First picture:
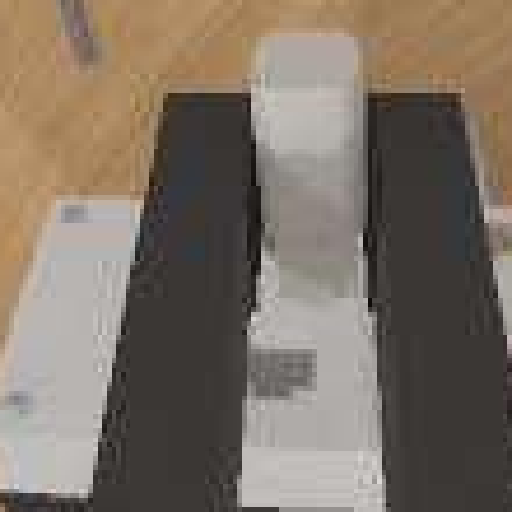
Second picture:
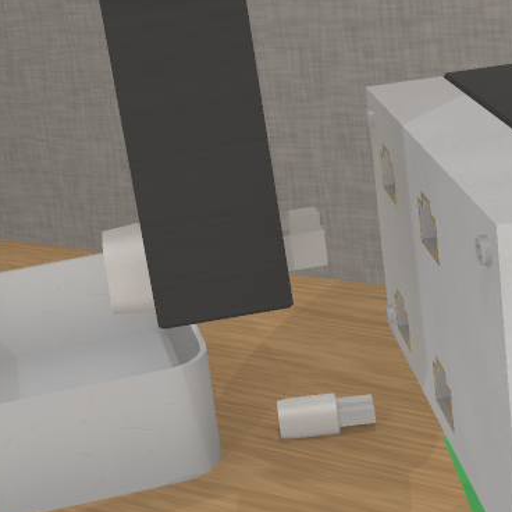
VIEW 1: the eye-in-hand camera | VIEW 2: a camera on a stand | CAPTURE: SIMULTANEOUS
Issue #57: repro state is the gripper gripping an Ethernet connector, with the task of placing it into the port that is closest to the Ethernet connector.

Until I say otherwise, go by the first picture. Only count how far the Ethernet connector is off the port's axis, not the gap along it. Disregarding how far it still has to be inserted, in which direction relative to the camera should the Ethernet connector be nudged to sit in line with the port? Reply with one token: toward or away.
toward

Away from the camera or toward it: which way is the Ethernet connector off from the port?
away

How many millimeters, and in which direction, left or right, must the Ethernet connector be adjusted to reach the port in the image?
7.3 mm, left

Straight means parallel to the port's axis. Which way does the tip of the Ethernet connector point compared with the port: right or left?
Right

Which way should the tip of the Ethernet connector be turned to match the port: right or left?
Left
